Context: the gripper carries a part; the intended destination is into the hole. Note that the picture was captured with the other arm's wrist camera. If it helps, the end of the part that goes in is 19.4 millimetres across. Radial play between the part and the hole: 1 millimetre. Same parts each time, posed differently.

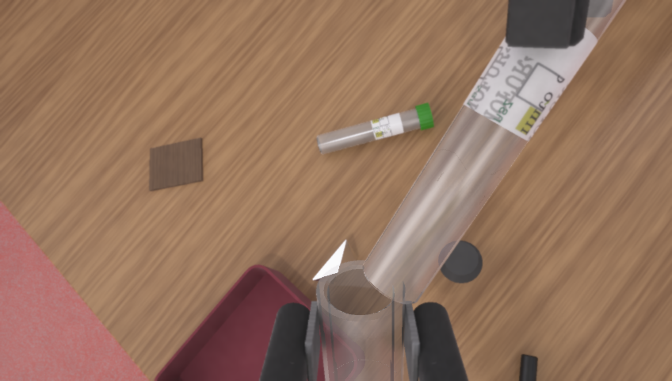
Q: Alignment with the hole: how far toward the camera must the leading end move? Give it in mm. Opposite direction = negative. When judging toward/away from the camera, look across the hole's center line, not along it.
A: -4.5
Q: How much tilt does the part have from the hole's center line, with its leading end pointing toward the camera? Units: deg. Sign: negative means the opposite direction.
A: 12.6
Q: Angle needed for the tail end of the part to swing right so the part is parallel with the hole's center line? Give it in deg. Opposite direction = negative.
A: -30.9
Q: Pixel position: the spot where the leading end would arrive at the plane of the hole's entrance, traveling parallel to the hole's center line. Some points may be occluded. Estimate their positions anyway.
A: [388, 298]
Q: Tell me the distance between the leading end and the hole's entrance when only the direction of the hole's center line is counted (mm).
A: 5.7 mm

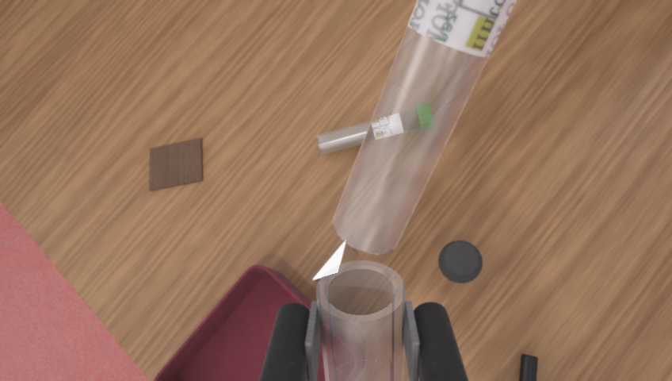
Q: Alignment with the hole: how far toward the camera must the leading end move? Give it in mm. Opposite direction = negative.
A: -4.8
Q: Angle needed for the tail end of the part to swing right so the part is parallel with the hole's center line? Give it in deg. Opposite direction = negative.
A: -21.5
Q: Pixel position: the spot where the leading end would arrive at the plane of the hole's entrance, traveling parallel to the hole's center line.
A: [366, 298]
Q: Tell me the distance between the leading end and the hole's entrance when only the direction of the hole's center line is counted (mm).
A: 24.5 mm

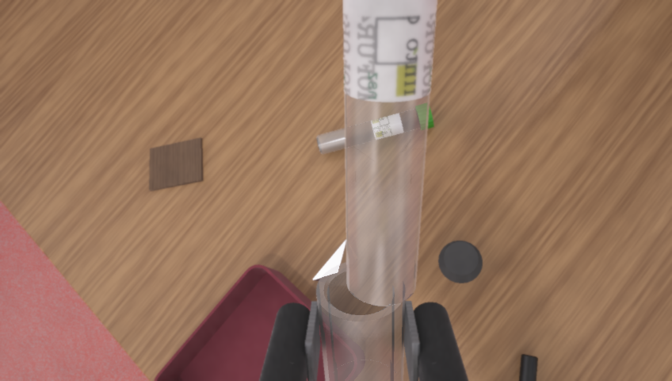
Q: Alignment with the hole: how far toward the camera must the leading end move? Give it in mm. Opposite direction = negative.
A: -11.5
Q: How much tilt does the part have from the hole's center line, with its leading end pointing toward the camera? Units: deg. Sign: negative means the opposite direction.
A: 2.8
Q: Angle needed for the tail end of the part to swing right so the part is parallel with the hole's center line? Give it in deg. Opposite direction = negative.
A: -2.0
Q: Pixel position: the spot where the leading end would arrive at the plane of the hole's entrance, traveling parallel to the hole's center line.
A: [381, 314]
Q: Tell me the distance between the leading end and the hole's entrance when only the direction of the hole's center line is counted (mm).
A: 11.4 mm

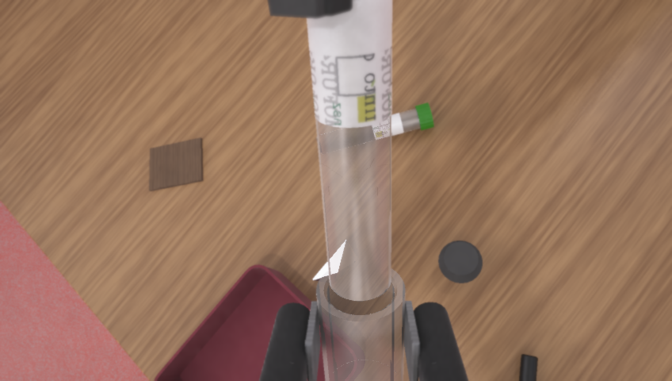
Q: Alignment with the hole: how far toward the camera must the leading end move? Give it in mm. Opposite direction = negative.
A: 0.0
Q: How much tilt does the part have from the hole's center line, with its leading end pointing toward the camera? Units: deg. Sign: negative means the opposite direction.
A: 0.0
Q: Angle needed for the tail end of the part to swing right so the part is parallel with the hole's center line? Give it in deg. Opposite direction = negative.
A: 0.0
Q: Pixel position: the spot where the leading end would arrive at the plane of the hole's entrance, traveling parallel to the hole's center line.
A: [360, 288]
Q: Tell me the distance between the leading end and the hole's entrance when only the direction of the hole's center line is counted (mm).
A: 2.8 mm

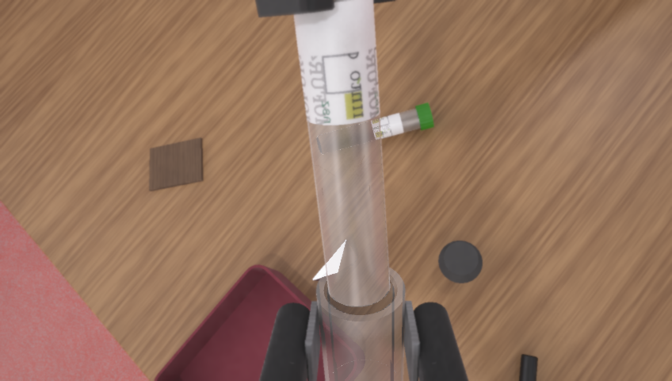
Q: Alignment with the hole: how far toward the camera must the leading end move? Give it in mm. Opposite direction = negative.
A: -1.8
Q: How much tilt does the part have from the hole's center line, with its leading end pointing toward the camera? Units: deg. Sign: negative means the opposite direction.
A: 6.5
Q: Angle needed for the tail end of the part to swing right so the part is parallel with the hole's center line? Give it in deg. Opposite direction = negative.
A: 2.4
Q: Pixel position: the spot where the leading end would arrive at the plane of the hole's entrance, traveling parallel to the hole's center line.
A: [359, 292]
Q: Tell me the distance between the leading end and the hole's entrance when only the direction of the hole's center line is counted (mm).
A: 1.2 mm

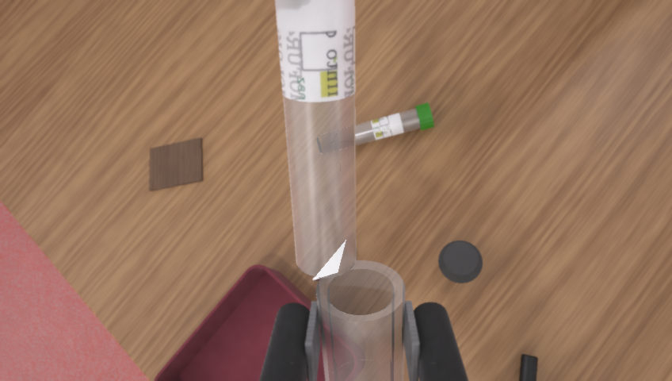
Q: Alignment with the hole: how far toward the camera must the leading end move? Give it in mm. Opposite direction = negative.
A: 6.9
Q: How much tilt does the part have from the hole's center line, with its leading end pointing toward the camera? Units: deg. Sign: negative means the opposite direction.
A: 2.1
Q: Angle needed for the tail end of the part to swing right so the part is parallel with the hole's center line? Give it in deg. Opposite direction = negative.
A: -1.9
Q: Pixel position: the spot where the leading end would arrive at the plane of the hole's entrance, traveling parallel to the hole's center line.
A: [327, 276]
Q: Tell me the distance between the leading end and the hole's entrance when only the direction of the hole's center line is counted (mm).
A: 6.3 mm

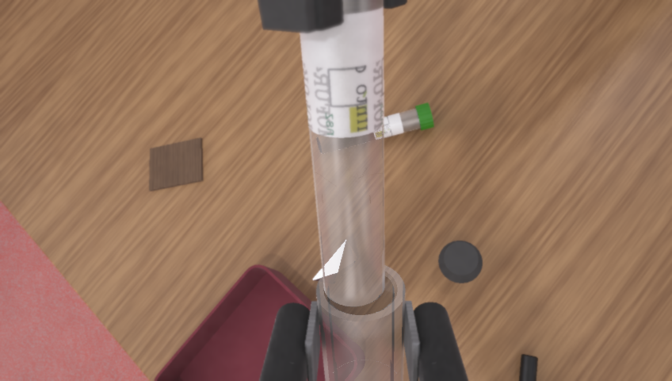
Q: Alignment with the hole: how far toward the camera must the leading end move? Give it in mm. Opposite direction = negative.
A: 0.5
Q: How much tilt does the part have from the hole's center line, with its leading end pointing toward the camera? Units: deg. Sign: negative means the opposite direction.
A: 0.0
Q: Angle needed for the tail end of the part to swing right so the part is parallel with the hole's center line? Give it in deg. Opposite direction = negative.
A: 0.0
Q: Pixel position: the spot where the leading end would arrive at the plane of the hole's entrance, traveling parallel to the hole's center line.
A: [354, 287]
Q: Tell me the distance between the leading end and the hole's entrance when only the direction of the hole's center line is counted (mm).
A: 0.1 mm

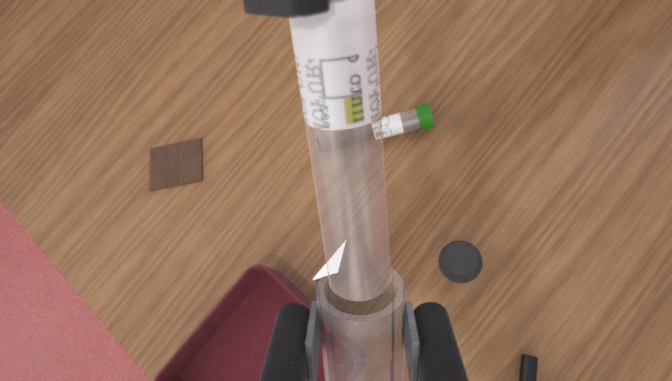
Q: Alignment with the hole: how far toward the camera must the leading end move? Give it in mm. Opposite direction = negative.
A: -0.1
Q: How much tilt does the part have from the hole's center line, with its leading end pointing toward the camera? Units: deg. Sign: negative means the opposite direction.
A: -0.9
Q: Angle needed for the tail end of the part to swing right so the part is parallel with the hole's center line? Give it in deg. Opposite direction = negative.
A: 2.8
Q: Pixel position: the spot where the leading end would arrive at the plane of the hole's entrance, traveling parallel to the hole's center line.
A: [360, 288]
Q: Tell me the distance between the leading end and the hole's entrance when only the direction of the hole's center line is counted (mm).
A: 3.0 mm
